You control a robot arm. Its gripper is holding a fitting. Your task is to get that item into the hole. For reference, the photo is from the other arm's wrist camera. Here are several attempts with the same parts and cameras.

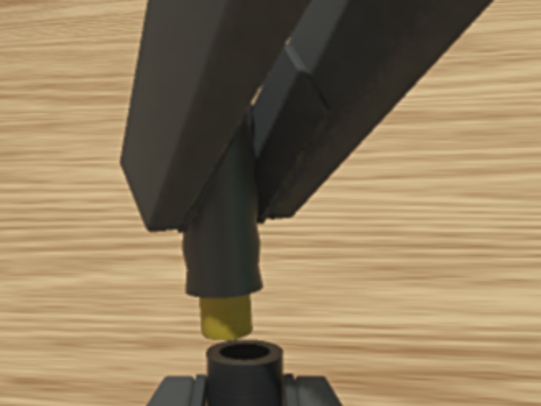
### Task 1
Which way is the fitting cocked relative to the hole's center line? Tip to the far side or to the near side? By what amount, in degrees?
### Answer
Near side, 1.3 degrees
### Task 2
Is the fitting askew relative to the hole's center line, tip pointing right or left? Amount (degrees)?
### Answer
Right, 3.2 degrees
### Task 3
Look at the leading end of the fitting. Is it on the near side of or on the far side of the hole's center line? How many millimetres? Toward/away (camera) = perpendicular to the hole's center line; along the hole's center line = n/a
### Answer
Near side, 3.4 mm

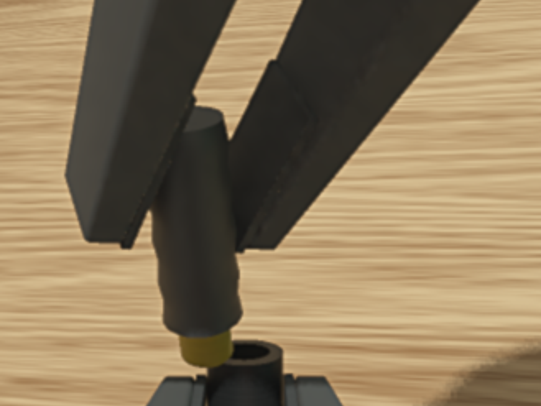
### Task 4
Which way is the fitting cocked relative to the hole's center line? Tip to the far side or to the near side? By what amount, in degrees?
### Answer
Far side, 17.1 degrees
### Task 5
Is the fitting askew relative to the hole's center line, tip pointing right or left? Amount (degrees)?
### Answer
Right, 3.9 degrees
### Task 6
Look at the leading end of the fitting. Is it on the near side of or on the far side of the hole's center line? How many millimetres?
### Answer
Near side, 5.0 mm
